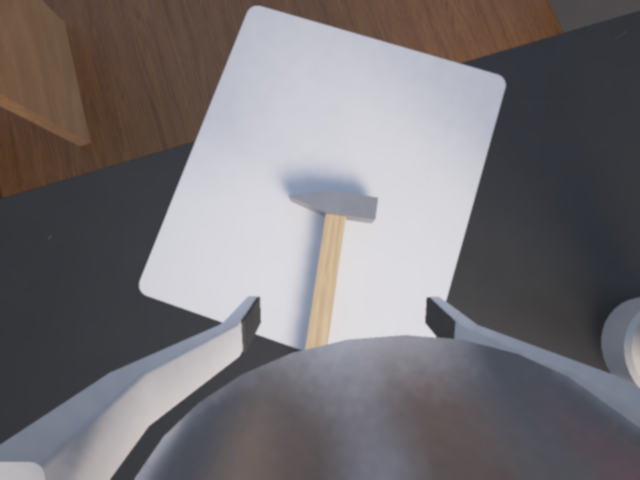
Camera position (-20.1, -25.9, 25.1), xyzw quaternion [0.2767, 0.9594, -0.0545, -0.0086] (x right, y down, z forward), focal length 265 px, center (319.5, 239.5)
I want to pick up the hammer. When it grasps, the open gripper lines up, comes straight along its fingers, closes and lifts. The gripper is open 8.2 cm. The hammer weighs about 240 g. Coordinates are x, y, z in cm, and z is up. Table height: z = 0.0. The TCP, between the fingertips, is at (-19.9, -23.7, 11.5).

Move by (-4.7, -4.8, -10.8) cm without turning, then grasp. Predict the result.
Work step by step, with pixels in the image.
Open fingertips: (305, 220) and (393, 219)
Their height above the table: 0.7 cm
Way in: clear.
The fingers overlap it by 1.3 cm from their tips.
Width at the pads: 4.7 cm
Once gripped, the pads press on it about 10° from head-on.
Weight: about 240 g
Center of mass: (337, 220)
The pads can hold that.
Answer: It's held firmly, and lifts cleanly.
